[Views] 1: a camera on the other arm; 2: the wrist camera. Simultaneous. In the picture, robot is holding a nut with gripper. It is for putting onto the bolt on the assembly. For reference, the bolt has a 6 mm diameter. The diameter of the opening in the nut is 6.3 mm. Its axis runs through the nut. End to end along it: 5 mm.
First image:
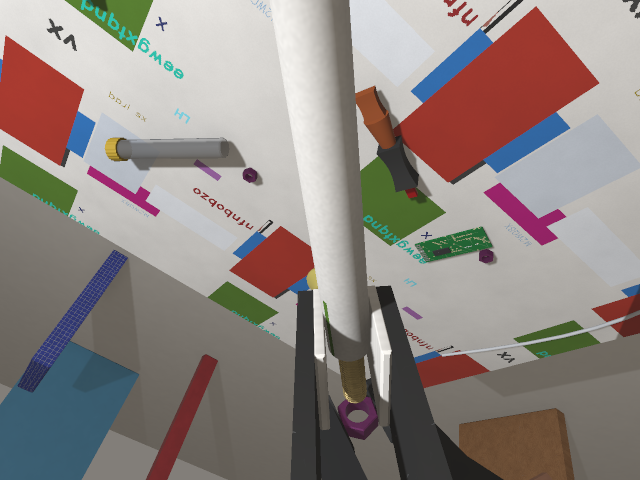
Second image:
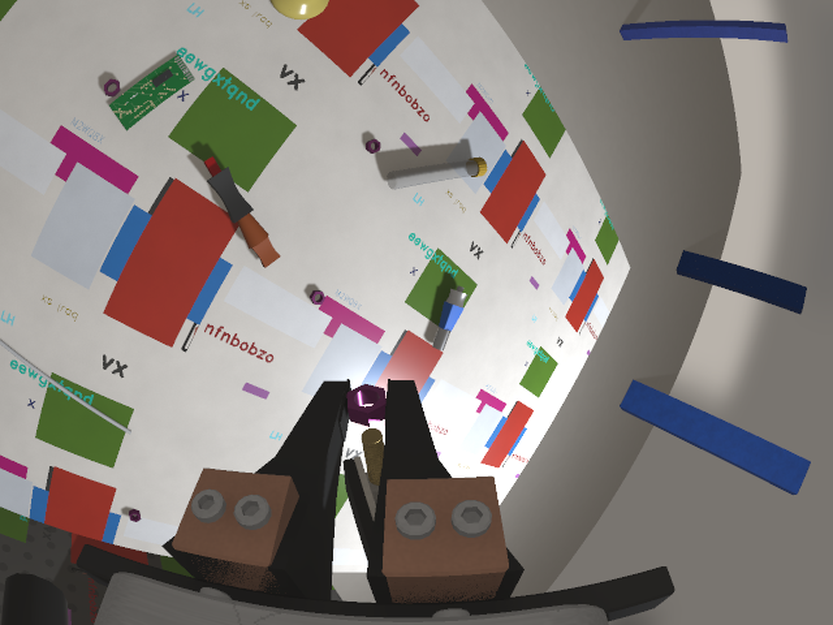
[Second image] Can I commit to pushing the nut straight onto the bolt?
Yes. It's lined up and straight, so push it straight on.
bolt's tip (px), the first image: x=355, y=393
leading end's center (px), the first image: x=357, y=410
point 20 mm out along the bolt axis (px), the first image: x=359, y=431
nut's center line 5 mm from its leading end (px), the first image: x=358, y=420
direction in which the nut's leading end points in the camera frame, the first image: [-0.11, -0.78, -0.62]
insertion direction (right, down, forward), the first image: [-0.12, -0.77, -0.62]
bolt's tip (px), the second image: x=371, y=435
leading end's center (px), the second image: x=368, y=412
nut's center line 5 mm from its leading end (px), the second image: x=366, y=398
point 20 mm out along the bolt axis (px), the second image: x=363, y=378
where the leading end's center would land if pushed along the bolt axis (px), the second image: x=371, y=435
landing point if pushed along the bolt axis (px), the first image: x=355, y=393
